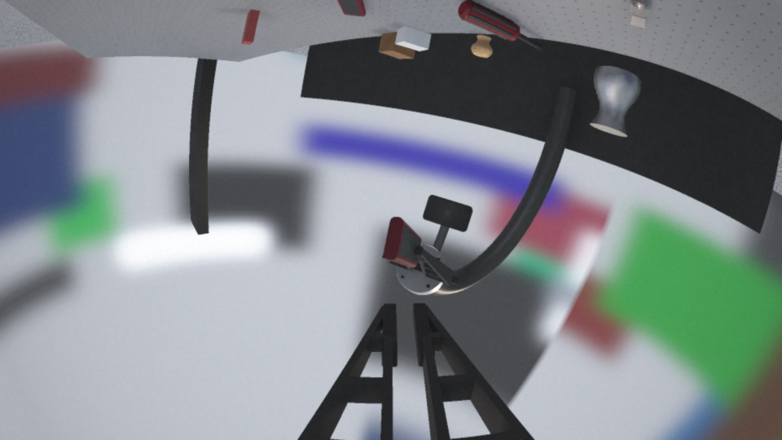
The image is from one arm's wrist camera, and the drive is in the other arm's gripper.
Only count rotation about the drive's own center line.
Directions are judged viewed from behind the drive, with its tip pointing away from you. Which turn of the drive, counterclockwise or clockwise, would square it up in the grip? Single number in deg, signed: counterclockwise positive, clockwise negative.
+9.3
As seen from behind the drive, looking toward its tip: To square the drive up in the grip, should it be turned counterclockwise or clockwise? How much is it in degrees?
counterclockwise, 9.3°
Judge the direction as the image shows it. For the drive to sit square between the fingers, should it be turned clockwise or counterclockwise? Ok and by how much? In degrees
clockwise, 9.3°
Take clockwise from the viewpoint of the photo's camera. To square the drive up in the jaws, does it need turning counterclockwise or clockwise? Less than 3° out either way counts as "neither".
clockwise
